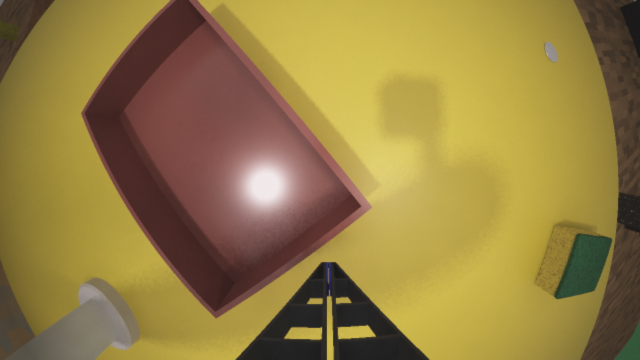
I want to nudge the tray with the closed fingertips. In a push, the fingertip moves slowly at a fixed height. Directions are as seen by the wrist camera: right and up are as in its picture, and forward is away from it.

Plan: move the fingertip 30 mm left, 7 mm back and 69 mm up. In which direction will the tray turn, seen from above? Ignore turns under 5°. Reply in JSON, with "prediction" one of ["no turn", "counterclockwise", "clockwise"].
{"prediction": "counterclockwise"}

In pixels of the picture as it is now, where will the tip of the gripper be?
[272, 147]

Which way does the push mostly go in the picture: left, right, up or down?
up

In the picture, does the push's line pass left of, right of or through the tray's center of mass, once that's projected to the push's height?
Right of it
